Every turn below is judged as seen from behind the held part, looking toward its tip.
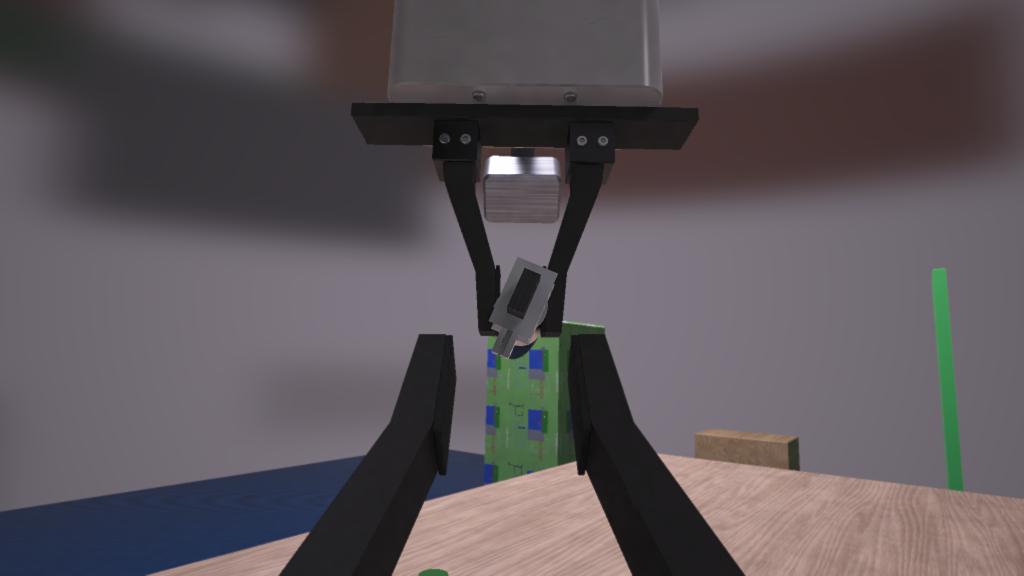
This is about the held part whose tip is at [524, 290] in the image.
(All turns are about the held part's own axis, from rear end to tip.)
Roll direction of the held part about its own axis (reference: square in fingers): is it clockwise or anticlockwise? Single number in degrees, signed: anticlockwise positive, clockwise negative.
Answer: 22.4
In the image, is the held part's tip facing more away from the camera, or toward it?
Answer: toward
